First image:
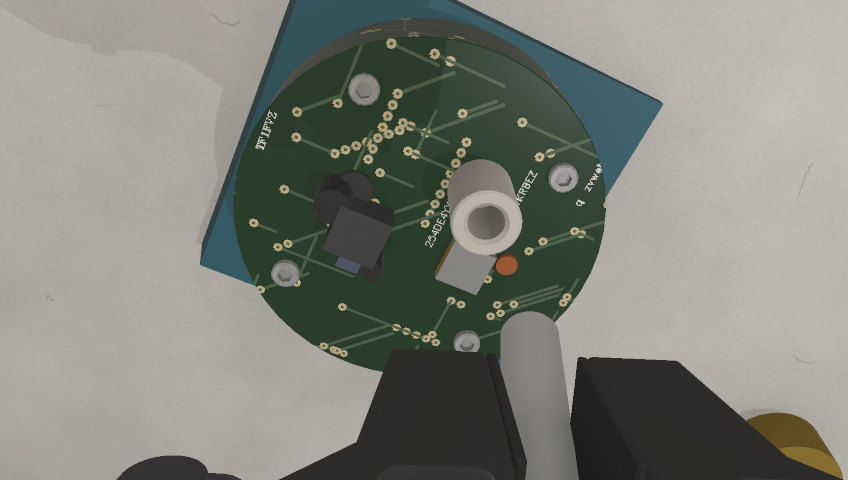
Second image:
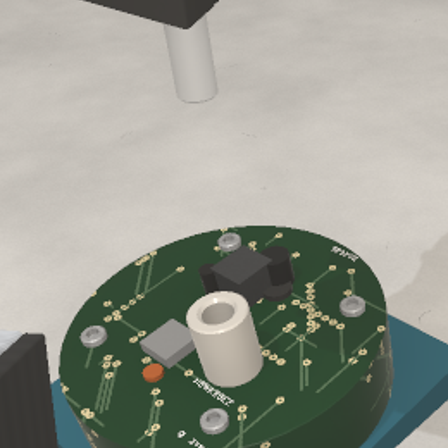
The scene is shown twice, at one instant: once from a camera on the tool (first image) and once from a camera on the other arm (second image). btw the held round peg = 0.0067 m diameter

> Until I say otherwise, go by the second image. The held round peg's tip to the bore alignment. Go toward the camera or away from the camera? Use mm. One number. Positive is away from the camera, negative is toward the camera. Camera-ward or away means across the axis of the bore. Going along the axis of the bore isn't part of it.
5.5
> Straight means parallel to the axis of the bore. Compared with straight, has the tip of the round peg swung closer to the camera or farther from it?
closer
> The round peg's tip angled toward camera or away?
toward
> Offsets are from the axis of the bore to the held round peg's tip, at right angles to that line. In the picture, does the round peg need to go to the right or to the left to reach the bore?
It needs to go to the left.
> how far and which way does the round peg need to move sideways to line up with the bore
7.4 mm left
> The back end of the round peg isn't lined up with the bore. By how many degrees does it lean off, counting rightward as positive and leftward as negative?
+5°
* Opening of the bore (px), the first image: (486, 224)
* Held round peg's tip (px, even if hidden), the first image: (529, 334)
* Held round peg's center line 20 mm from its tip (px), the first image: (537, 450)
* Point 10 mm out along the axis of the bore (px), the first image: (491, 249)
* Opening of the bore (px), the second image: (217, 310)
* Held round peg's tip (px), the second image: (197, 96)
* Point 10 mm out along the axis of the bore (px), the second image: (205, 273)
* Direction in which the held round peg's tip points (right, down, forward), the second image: [0.03, 0.78, 0.62]
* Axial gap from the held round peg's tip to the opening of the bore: 49.5 mm
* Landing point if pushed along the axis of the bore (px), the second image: (257, 317)
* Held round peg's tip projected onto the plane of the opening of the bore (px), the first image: (491, 176)
